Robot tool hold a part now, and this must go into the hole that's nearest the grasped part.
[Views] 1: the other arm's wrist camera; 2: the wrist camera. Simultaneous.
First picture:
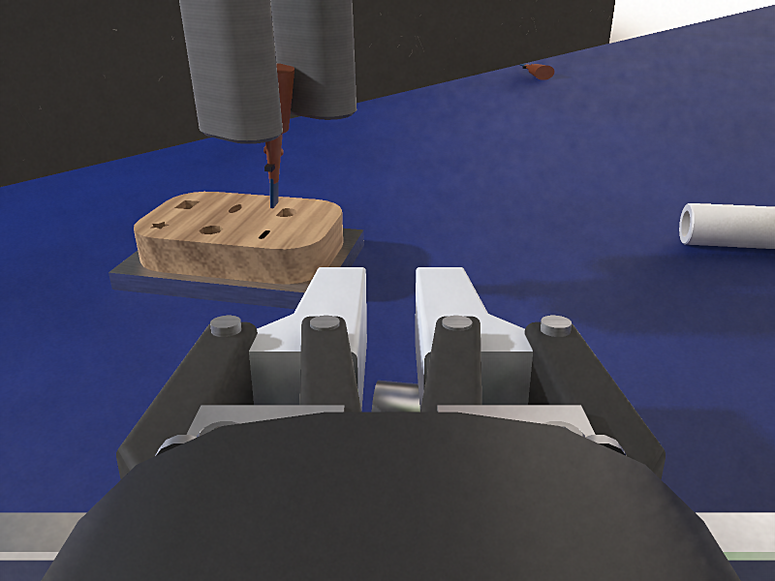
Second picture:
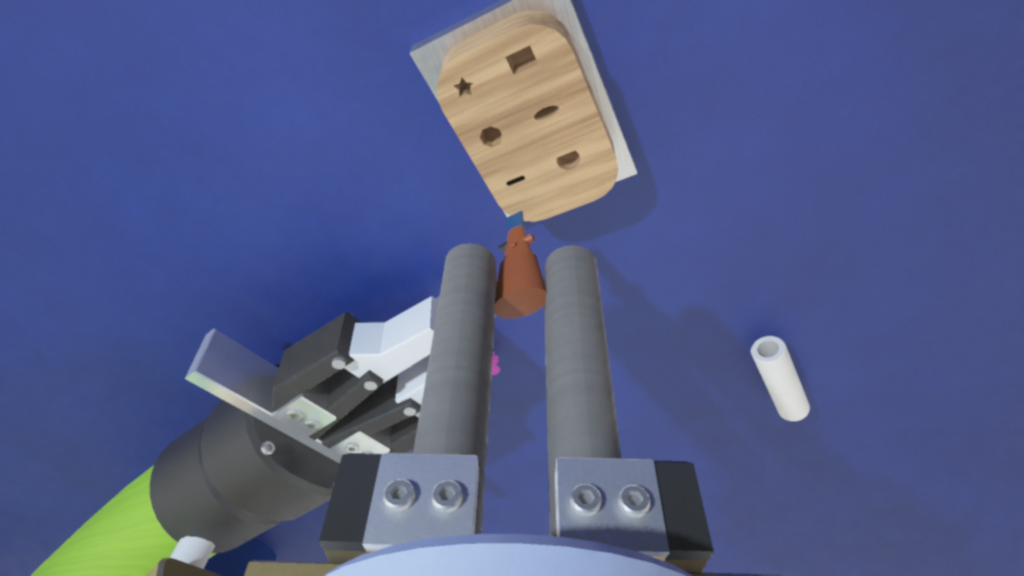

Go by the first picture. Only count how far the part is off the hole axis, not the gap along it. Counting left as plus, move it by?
3 mm

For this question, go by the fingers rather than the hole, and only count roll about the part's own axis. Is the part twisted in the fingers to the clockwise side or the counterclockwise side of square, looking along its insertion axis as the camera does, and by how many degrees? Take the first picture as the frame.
the counterclockwise side, 31 degrees

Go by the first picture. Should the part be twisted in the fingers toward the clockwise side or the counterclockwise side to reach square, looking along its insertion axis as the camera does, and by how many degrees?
the clockwise side, 31 degrees

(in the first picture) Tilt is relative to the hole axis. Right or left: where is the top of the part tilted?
right

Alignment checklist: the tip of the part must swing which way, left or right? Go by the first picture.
right

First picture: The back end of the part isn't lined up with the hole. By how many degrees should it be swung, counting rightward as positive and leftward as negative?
-4°

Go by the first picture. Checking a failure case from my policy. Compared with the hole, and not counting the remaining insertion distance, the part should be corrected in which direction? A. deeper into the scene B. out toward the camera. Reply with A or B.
A

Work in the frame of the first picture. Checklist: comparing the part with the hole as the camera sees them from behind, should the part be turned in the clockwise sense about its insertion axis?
Yes

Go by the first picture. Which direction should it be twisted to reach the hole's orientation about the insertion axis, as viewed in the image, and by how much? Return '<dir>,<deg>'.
clockwise,5
